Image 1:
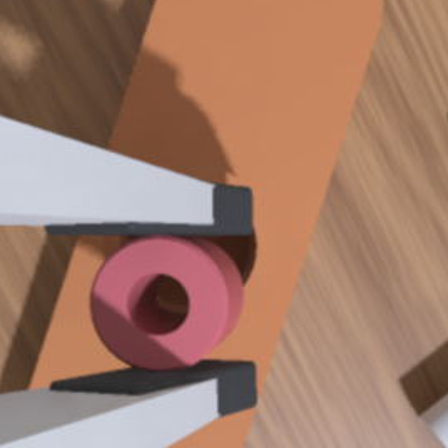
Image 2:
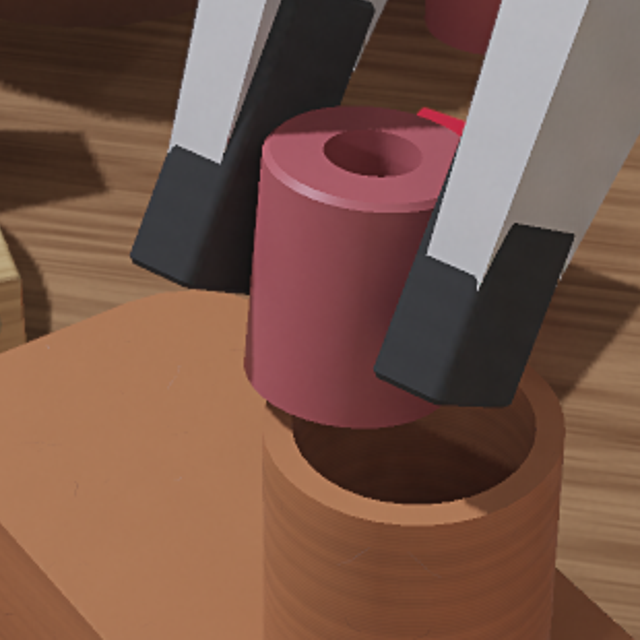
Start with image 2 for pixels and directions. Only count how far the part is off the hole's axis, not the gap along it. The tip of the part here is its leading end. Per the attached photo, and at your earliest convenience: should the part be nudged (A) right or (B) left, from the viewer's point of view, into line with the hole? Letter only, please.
A
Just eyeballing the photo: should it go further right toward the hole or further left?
It should go further right.
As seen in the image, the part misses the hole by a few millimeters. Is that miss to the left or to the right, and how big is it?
To the left, 5.6 mm
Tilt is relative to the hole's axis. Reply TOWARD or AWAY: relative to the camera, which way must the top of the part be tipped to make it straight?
TOWARD
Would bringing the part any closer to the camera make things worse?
No
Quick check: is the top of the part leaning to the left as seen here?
No.
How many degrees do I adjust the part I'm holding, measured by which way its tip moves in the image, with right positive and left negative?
4°
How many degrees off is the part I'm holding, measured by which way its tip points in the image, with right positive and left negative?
-4°
